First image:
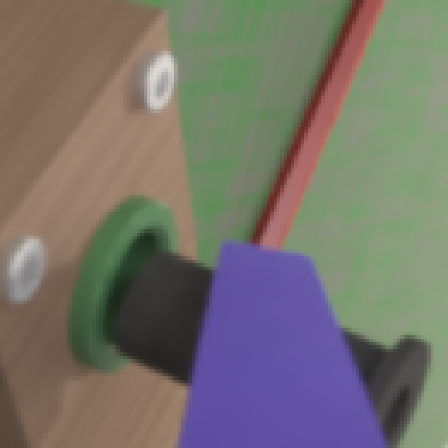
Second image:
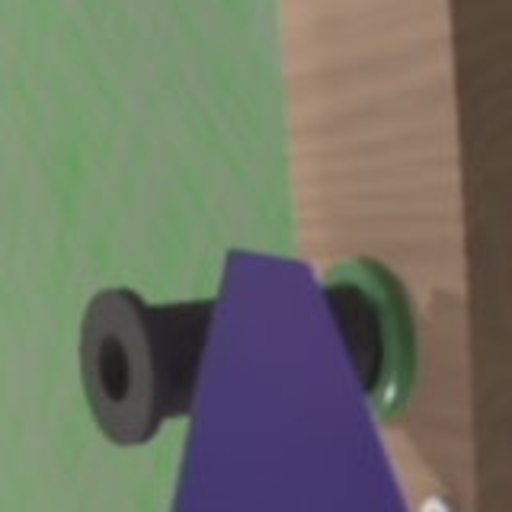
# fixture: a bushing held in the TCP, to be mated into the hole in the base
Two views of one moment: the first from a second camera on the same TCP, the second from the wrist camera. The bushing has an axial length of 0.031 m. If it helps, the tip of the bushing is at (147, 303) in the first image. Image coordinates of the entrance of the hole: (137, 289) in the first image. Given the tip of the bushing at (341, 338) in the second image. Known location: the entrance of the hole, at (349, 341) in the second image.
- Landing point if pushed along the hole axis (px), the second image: (353, 336)
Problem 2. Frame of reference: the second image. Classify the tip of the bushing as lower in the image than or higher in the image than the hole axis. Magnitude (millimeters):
Higher, 0.5 mm
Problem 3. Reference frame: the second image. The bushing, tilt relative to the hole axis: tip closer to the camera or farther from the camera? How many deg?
Farther, 5°
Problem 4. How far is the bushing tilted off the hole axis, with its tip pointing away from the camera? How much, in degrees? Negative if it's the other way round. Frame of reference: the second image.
5
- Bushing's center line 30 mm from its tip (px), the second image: (121, 367)
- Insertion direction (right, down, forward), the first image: [-0.90, -0.34, 0.27]
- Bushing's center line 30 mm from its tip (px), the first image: (385, 414)
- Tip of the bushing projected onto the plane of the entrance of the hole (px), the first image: (133, 299)
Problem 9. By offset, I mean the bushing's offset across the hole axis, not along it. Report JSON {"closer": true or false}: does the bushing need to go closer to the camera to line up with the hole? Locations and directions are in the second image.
{"closer": false}
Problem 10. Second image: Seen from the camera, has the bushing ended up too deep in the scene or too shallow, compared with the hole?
Too shallow
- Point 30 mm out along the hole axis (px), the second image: (123, 373)
